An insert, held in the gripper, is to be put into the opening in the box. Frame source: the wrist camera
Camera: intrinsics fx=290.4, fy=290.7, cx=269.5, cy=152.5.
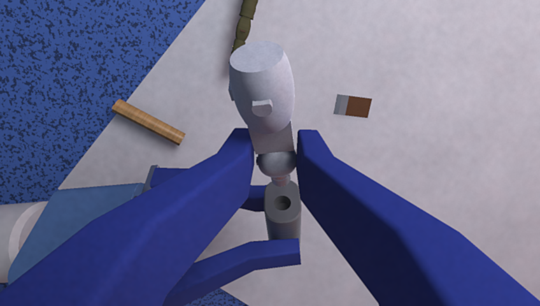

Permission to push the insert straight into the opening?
No. Swing the insert's back end 5 degrees right and 3 degrees away from the camera, pivoting on its tip. Move the insert 2 mm away from the camera. Then slide it straight in.
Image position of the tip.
(281, 178)
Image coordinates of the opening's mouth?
(282, 202)
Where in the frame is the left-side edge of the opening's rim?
(273, 203)
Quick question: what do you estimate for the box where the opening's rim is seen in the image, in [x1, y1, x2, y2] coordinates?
[273, 195, 291, 210]
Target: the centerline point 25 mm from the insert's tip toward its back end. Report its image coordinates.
(274, 143)
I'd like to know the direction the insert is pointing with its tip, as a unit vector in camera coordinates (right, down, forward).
[0.14, 0.63, 0.77]
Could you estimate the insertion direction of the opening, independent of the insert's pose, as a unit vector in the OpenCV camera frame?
[0.06, 0.67, 0.74]
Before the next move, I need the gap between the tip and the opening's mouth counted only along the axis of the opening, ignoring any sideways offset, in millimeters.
24
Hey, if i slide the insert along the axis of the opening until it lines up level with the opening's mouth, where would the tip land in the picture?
(282, 206)
